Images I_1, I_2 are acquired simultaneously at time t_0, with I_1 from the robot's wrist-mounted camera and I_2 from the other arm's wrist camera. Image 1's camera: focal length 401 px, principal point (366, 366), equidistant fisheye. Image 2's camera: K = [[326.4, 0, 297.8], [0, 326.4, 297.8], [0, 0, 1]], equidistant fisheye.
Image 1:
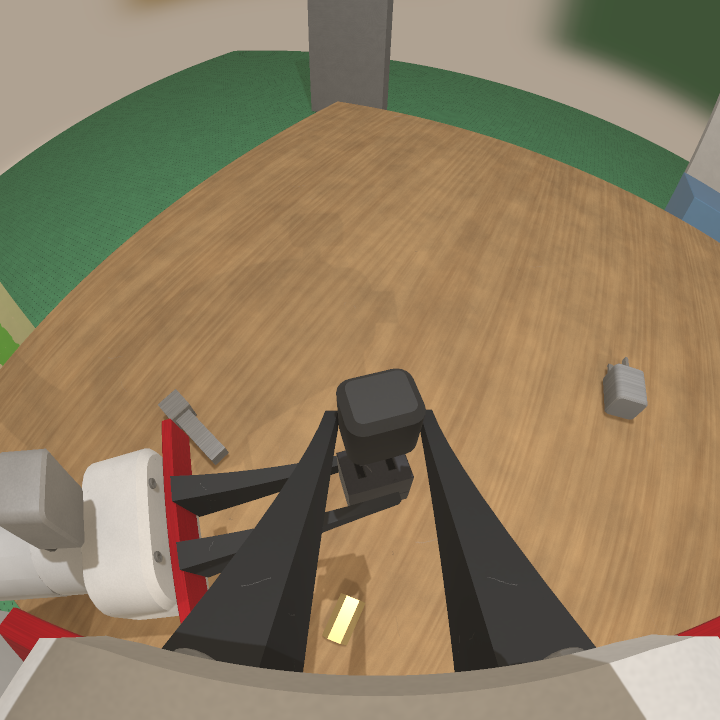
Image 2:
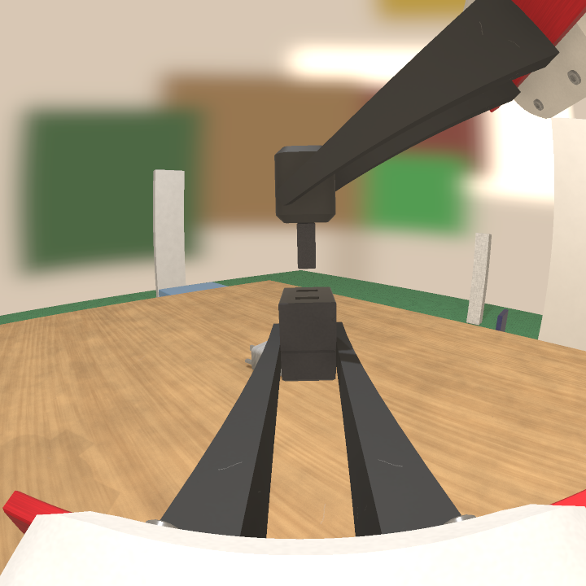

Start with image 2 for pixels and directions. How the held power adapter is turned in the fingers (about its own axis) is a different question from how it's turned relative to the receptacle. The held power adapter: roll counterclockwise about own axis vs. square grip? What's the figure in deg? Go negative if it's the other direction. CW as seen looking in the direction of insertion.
17
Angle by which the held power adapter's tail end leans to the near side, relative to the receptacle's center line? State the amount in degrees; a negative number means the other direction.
0
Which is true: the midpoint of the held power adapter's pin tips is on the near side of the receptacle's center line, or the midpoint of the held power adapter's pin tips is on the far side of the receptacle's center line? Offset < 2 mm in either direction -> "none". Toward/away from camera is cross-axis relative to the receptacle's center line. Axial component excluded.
none
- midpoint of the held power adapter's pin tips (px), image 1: (375, 454)
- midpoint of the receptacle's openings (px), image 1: (374, 464)
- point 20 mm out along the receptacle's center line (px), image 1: (376, 443)
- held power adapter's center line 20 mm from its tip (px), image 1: (377, 431)
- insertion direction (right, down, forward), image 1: [-0.01, 0.60, 0.80]
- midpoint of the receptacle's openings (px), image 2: (307, 294)
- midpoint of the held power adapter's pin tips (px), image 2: (306, 266)
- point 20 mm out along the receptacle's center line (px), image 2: (305, 240)
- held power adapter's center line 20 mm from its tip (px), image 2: (305, 211)
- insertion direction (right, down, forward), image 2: [0.03, 0.97, 0.23]
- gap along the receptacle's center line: 10.5 mm
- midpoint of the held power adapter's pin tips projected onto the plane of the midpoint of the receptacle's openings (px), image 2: (307, 294)
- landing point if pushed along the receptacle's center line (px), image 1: (374, 465)
